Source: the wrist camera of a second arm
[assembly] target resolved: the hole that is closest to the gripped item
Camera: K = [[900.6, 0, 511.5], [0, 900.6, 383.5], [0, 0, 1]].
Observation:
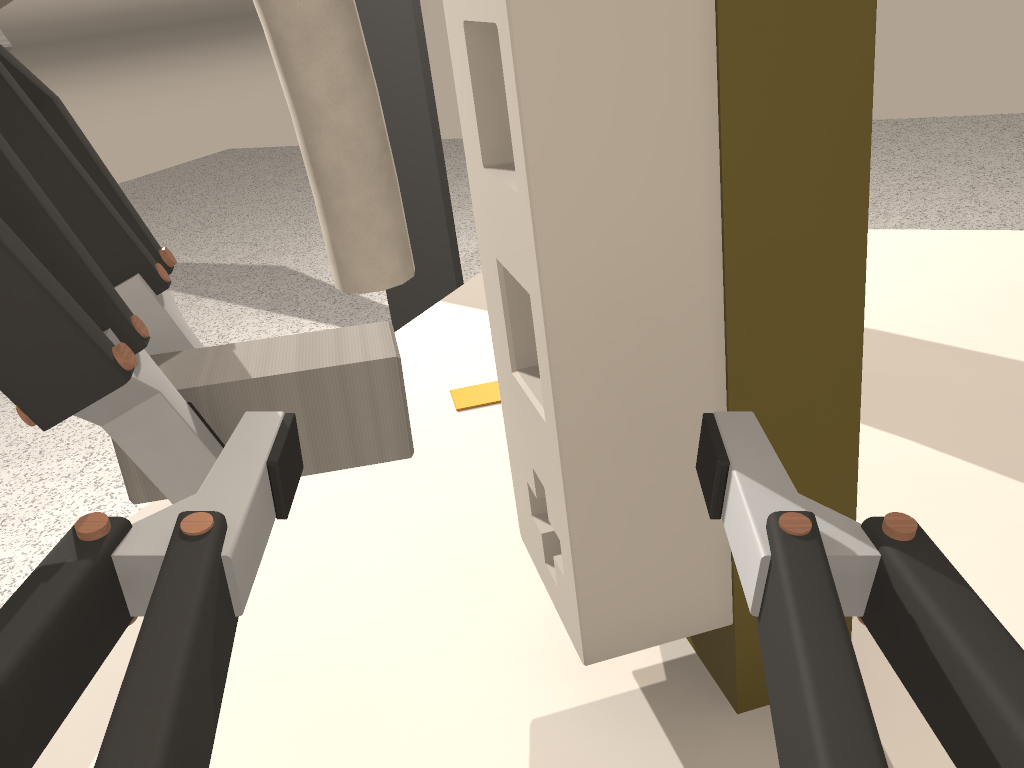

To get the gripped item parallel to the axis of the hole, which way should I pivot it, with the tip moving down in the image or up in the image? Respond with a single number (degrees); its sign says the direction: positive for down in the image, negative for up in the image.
-3.5
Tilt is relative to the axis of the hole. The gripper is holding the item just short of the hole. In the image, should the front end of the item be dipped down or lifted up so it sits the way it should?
up
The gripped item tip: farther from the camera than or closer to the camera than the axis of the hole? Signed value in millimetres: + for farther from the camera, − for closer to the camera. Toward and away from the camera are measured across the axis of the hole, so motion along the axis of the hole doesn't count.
6
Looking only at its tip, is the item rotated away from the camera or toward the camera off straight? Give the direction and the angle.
Toward the camera, 1.7°
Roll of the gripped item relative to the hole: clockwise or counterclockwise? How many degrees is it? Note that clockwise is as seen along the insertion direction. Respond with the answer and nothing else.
counterclockwise, 0.7°
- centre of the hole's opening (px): (519, 337)
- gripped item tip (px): (403, 386)
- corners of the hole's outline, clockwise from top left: (497, 263), (529, 297), (543, 416), (512, 370)
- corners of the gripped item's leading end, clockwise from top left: (392, 324), (400, 358), (414, 452), (405, 411)
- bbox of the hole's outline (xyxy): [497, 263, 543, 416]
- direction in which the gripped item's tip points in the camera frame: [0.98, -0.15, 0.15]
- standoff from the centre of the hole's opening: 26 mm
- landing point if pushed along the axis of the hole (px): (519, 361)
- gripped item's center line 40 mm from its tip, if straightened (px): (214, 428)
